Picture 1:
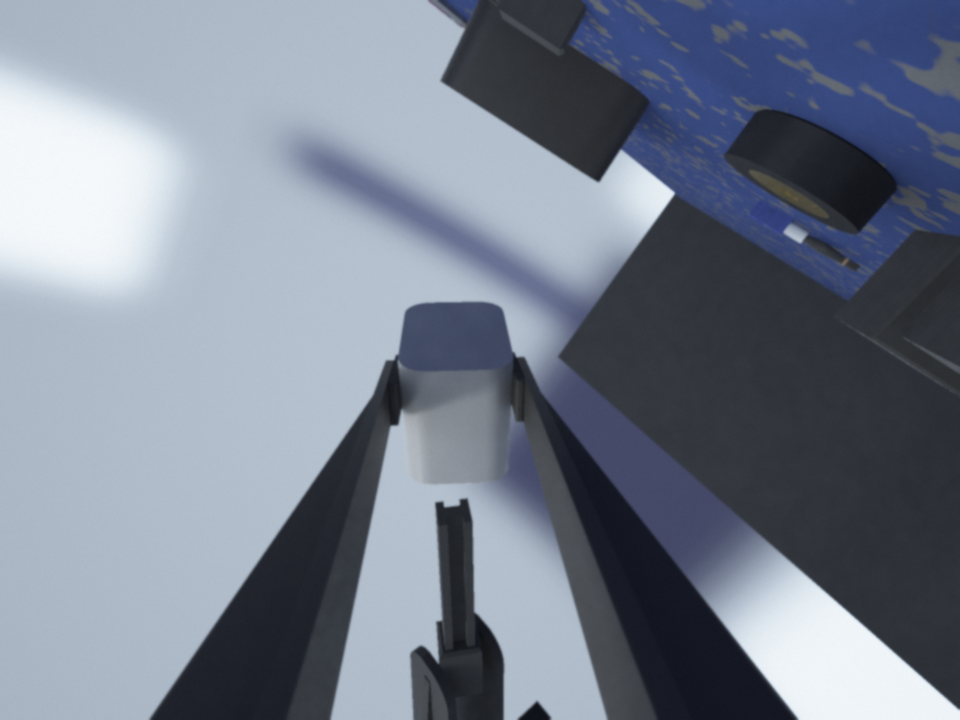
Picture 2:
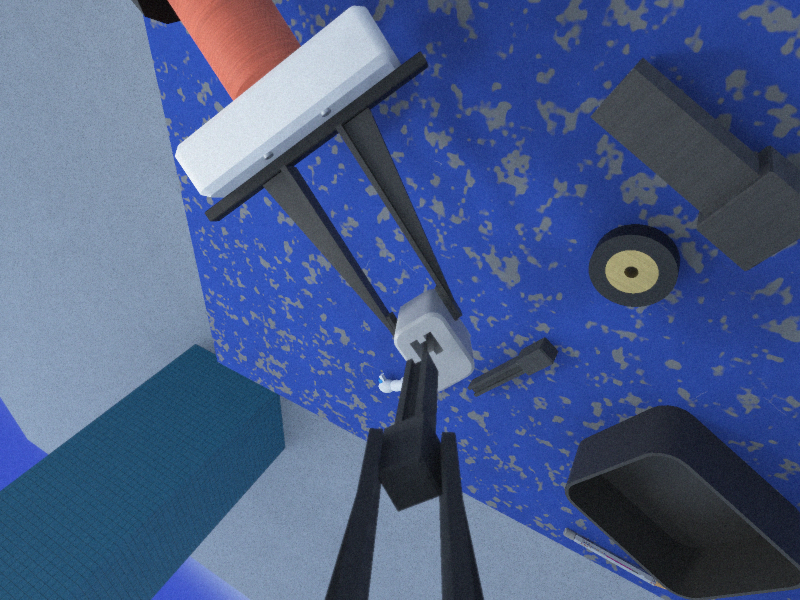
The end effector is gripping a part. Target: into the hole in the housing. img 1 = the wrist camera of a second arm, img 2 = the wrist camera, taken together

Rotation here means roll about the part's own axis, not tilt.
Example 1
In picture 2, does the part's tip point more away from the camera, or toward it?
Away
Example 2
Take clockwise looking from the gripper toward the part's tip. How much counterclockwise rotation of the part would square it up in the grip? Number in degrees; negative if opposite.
-29
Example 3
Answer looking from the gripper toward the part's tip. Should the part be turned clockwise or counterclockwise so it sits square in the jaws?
Clockwise
